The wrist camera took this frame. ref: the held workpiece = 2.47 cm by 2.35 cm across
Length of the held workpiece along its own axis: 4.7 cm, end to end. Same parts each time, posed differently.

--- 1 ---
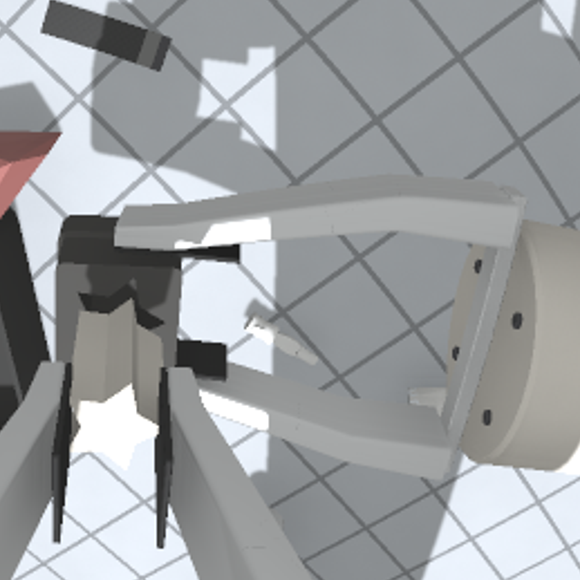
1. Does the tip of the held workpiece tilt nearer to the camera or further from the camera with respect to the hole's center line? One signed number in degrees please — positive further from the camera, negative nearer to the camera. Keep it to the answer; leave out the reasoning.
0
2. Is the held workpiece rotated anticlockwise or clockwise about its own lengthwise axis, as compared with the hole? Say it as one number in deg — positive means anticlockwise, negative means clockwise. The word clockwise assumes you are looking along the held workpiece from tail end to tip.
0
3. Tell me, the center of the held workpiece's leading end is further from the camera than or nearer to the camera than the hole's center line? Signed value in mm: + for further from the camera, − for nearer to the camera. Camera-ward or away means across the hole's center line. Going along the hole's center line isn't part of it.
0.0
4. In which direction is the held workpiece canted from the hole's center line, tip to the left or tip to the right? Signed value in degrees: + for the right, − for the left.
0
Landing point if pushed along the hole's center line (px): (116, 320)
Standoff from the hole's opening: 10.1 mm

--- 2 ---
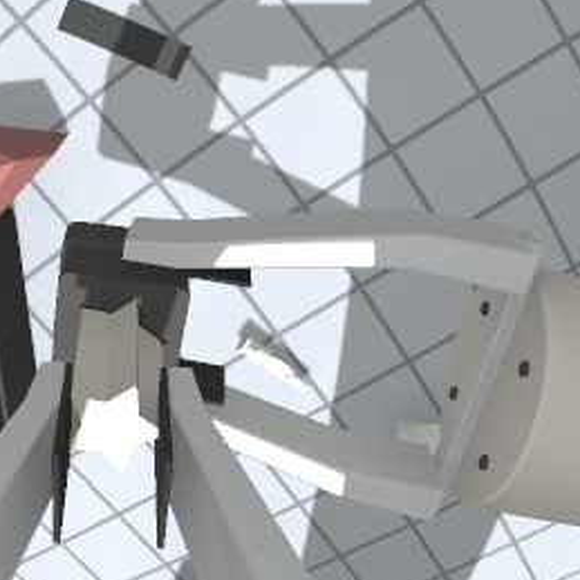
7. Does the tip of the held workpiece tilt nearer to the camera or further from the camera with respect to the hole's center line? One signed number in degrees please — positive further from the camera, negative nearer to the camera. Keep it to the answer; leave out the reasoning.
0
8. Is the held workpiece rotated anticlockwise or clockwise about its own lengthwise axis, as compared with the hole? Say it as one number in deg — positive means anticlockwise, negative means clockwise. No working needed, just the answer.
0
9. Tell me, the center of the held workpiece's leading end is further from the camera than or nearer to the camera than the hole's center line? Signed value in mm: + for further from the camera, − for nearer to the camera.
-0.6
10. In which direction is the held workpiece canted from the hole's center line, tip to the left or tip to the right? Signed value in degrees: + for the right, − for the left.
0
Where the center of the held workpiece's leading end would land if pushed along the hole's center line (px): (116, 334)
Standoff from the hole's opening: 1.0 mm
